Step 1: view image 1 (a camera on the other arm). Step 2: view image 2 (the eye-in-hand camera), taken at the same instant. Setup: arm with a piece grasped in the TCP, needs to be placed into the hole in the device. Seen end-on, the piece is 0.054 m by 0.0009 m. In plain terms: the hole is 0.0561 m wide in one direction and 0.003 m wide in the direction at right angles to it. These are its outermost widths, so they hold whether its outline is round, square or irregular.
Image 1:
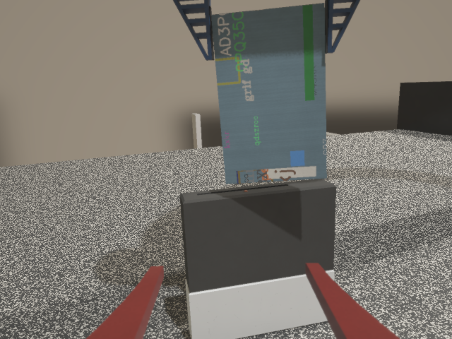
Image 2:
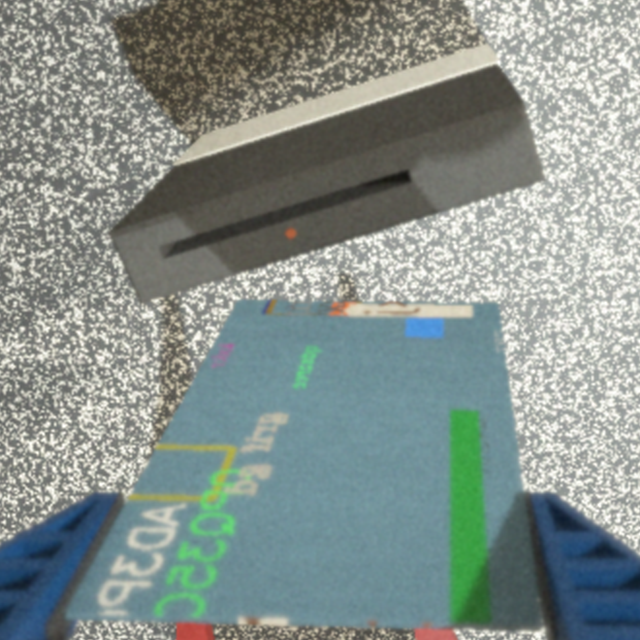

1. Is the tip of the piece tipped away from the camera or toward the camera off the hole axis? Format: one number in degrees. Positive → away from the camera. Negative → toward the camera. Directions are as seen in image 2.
-1
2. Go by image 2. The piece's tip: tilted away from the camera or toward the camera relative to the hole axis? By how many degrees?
toward, 1°
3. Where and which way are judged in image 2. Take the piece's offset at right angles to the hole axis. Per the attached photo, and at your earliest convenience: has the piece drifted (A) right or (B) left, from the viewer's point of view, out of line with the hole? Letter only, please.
A
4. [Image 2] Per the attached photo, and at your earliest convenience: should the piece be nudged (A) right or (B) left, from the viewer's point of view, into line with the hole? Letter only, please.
B
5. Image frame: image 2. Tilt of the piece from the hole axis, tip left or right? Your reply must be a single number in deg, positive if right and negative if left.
+2
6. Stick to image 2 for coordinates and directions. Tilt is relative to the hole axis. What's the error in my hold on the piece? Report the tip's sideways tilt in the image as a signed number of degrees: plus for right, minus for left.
2°
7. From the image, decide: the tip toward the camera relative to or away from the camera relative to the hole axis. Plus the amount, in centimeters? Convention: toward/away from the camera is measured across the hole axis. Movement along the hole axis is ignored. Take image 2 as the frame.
away, 1.1 cm
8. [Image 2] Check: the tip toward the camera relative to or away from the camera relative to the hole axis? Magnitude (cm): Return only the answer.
away, 1.1 cm
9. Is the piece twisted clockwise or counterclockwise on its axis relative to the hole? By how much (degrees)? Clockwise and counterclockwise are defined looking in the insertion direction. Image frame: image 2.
clockwise, 18°
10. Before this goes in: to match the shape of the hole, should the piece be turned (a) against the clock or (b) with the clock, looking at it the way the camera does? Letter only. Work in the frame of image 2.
a
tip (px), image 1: (275, 181)
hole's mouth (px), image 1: (243, 189)
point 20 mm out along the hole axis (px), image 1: (242, 156)
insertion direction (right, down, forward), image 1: [0.04, 0.97, 0.24]
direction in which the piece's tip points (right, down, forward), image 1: [0.08, 0.96, 0.25]
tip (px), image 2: (368, 302)
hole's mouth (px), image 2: (283, 214)
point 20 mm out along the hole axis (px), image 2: (269, 247)
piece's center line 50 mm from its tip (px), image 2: (339, 441)
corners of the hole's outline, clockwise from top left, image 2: (157, 246), (408, 168), (412, 182), (163, 259)
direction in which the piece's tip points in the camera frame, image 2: [0.03, -0.32, 0.95]
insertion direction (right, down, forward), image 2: [-0.01, -0.31, 0.95]
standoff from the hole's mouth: 0.9 cm
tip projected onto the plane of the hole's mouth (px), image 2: (370, 285)
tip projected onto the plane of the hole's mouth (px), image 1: (275, 197)
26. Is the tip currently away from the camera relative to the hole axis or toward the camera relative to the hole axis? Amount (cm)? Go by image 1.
toward, 1.6 cm
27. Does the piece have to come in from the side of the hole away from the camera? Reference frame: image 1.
No
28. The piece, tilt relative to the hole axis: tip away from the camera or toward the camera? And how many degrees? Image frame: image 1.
away, 1°
